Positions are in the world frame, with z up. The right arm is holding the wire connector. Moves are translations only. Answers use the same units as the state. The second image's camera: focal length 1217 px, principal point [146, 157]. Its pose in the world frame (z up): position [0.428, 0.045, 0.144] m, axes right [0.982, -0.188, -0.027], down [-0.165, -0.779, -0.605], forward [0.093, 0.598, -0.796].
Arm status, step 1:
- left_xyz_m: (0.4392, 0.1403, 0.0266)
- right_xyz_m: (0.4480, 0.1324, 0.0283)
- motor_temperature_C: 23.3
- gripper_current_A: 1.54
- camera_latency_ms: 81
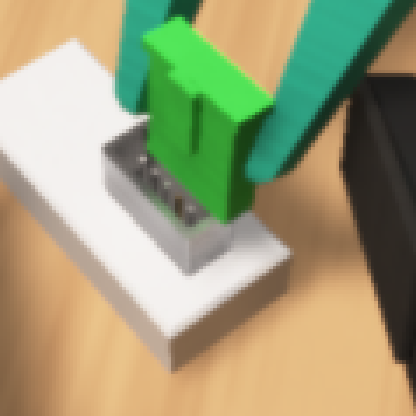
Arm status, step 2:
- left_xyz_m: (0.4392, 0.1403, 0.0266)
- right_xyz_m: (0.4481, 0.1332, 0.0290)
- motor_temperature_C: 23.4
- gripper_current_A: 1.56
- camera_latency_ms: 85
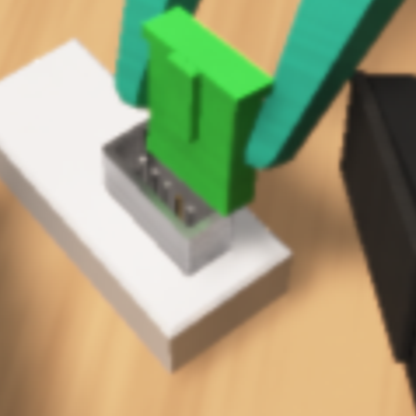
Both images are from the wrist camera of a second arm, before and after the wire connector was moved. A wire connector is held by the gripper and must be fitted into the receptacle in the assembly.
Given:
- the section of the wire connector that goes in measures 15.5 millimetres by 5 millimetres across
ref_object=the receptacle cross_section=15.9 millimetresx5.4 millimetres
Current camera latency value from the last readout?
85 ms
